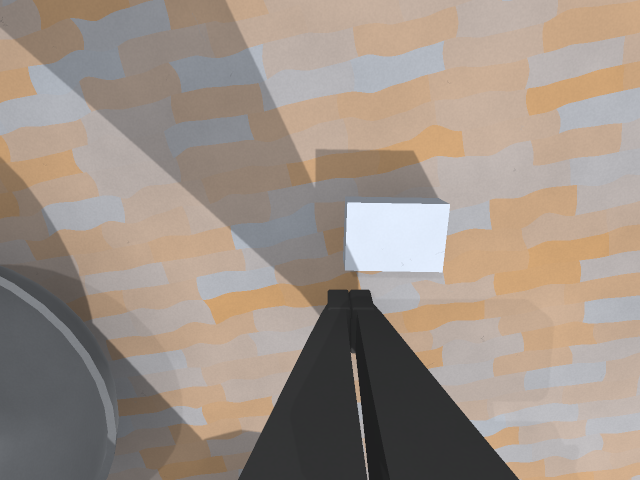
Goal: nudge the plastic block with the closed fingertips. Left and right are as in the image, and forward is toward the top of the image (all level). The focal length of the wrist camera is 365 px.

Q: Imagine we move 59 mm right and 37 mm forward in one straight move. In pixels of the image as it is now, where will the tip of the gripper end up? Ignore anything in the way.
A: [505, 223]

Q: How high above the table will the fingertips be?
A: 5 mm

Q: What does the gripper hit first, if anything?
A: The plastic block
